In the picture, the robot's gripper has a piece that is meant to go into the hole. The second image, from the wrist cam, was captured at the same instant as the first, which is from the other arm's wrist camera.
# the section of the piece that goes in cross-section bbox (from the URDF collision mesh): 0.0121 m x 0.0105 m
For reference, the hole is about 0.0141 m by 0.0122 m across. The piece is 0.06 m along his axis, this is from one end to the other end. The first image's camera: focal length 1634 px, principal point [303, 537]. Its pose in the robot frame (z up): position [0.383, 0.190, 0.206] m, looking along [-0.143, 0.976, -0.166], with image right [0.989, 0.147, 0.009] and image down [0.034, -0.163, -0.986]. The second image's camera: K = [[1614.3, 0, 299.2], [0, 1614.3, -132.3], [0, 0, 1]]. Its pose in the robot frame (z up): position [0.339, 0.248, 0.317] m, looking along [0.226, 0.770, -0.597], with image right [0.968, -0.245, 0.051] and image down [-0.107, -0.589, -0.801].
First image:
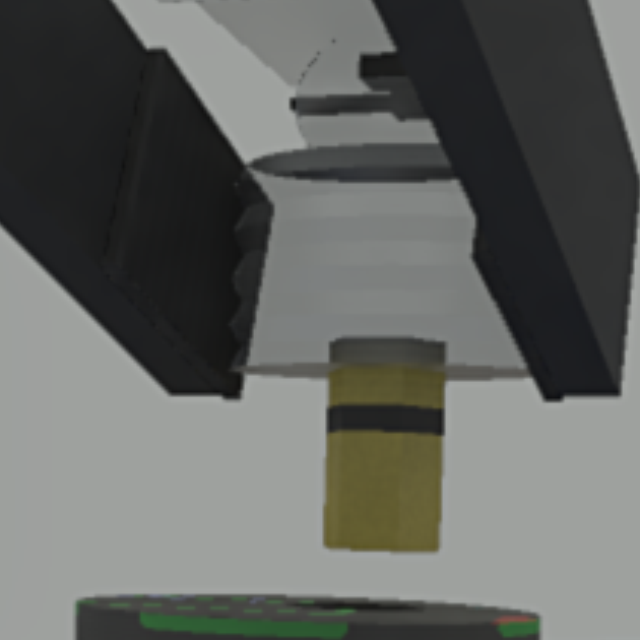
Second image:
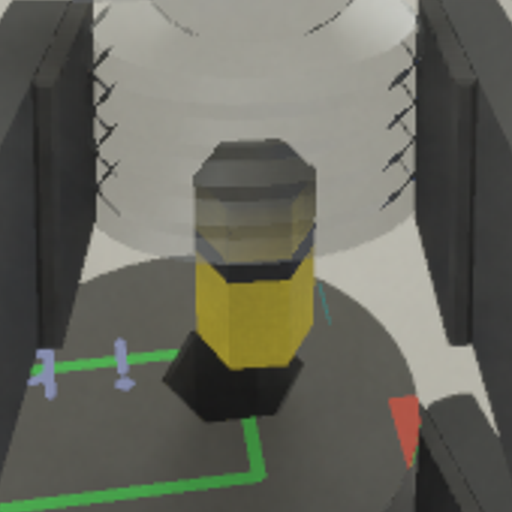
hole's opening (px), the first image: [357, 606]
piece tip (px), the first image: [380, 551]
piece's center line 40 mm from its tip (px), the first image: [393, 148]
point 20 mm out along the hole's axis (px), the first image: [363, 407]
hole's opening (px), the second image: [233, 371]
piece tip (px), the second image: [255, 331]
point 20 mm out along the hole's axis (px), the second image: [231, 224]
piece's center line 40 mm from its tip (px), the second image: [254, 8]
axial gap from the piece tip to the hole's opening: 5.7 mm
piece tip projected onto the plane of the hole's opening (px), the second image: [255, 371]
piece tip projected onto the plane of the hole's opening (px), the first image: [378, 607]
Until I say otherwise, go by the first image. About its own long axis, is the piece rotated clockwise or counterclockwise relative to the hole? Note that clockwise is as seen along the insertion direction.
clockwise
